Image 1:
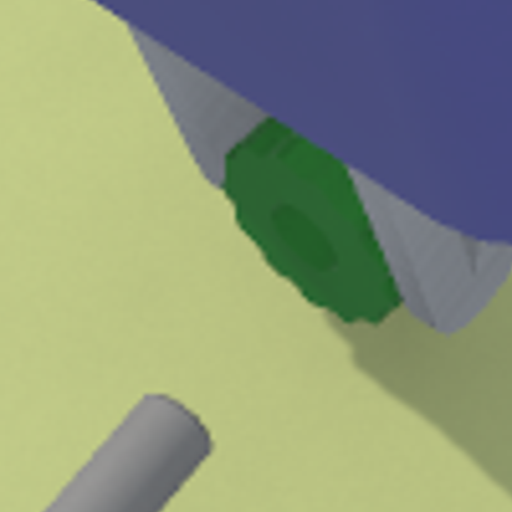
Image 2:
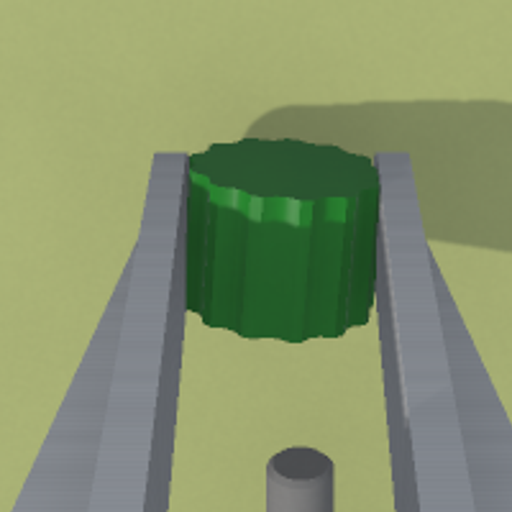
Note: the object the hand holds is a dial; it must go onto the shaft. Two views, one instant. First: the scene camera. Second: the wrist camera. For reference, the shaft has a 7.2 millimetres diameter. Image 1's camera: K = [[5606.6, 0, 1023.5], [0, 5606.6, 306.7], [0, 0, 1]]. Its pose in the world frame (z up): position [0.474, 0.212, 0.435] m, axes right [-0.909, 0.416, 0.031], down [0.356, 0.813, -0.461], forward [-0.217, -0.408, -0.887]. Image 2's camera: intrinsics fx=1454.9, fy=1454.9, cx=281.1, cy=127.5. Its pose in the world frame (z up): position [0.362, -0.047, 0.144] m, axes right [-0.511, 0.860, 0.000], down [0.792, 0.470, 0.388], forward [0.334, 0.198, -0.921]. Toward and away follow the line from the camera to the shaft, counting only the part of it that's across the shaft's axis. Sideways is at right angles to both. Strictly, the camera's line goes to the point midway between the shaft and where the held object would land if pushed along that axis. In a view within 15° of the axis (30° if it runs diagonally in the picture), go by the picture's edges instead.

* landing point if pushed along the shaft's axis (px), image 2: (277, 461)
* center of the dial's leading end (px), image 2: (277, 301)
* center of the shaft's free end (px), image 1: (182, 418)
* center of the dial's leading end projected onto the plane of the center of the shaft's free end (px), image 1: (160, 404)
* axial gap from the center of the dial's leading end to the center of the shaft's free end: 19.2 mm
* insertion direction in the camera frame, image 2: [0.00, 0.92, 0.39]
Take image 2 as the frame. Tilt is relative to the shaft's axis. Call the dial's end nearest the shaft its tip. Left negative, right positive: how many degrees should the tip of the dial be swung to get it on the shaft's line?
4°
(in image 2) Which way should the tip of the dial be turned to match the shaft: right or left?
Right
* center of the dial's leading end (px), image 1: (304, 237)
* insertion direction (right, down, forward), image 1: [-0.57, 0.72, -0.39]
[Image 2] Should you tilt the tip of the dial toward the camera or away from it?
away
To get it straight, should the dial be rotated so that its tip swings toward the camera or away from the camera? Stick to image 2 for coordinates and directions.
Away from the camera
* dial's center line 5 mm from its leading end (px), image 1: (344, 201)
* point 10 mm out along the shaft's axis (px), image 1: (258, 330)
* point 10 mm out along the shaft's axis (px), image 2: (300, 381)
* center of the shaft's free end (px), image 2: (300, 463)
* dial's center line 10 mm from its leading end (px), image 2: (284, 207)
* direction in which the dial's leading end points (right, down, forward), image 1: [-0.62, 0.63, -0.47]
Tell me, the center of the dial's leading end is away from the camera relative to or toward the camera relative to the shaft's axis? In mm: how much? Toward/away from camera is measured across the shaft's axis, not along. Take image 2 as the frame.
away, 0.2 mm
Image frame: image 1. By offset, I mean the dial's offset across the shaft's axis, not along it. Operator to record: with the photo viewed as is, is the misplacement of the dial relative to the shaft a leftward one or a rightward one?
Leftward
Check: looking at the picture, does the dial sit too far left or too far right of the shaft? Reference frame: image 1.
Too far left
